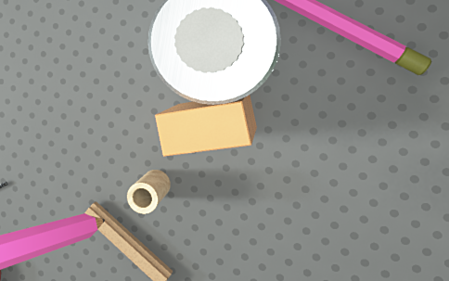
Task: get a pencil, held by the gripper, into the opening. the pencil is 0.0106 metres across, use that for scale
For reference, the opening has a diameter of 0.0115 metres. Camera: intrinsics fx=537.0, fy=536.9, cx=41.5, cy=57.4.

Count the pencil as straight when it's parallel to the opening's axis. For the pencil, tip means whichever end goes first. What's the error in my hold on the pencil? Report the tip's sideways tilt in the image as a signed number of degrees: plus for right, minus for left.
6°
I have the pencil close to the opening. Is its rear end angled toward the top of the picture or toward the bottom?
Top
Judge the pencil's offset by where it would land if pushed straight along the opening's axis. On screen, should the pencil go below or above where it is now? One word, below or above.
below
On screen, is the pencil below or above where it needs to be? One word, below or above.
above
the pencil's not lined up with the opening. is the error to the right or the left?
to the left
